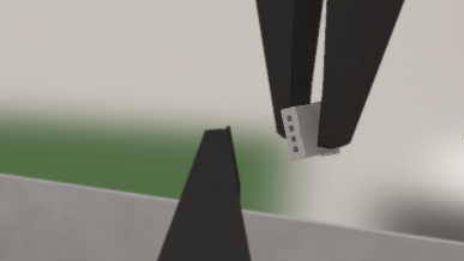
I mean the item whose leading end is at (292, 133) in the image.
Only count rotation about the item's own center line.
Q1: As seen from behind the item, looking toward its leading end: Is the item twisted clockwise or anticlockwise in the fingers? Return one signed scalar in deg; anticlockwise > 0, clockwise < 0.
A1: -20
